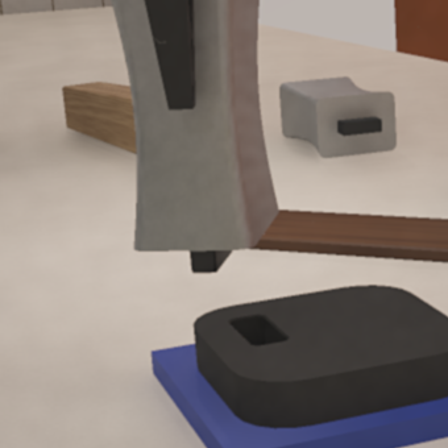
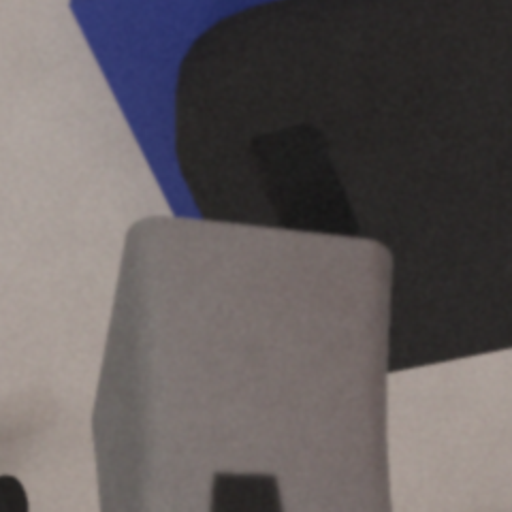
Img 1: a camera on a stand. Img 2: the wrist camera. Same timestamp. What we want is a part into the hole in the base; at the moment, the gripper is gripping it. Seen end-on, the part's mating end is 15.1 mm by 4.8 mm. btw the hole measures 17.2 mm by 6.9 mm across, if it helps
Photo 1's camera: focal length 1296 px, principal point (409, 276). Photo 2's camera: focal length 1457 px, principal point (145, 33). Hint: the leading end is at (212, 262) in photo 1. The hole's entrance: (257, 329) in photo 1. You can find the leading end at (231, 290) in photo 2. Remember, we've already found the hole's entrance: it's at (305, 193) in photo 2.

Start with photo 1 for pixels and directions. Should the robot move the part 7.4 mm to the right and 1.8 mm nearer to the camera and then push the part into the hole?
No. Roll the part 28° anticlockwise, as seen from its rear end. Then make that move, and push it straight in.
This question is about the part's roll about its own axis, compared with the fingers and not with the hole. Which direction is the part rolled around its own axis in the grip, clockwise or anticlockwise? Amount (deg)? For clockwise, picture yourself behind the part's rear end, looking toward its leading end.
7° clockwise
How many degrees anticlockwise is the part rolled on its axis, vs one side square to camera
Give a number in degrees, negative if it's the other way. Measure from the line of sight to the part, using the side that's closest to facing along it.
-14
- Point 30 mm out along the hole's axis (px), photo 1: (245, 174)
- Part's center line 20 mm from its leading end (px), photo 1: (203, 157)
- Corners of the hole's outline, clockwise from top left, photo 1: (227, 319), (261, 314), (289, 339), (253, 346)
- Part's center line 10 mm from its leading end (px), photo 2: (233, 380)
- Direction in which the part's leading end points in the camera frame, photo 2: [0.03, -0.63, 0.78]
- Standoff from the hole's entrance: 13.4 mm
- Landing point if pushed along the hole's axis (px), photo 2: (228, 183)
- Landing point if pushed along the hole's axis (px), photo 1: (218, 329)
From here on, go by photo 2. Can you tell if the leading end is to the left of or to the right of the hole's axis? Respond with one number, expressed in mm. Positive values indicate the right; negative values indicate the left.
-7.4
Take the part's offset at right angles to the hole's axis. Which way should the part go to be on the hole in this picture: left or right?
right
